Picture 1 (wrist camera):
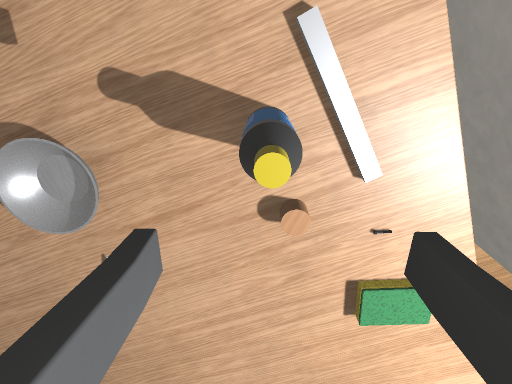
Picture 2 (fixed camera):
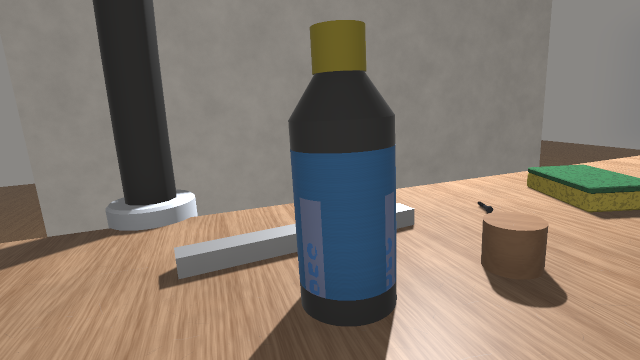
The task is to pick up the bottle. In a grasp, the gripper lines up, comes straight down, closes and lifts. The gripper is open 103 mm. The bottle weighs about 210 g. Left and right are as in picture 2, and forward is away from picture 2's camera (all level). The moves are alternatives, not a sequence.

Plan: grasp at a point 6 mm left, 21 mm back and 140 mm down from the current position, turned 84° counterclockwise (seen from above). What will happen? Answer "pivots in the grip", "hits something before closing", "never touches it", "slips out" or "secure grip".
slips out

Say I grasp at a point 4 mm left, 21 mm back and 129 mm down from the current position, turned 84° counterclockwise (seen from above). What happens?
It slips out as the fingers close.

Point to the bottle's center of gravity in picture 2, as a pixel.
[344, 194]

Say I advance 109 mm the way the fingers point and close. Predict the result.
It's held firmly, and lifts cleanly.

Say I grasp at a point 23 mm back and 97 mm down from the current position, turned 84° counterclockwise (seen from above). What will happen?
The fingers miss it, and close on air.

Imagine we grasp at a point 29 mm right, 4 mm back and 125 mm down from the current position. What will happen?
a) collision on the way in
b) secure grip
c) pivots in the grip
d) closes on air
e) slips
d

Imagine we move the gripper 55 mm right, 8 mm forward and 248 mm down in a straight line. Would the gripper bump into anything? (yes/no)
yes

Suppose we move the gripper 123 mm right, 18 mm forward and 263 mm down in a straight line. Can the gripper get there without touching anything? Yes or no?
No
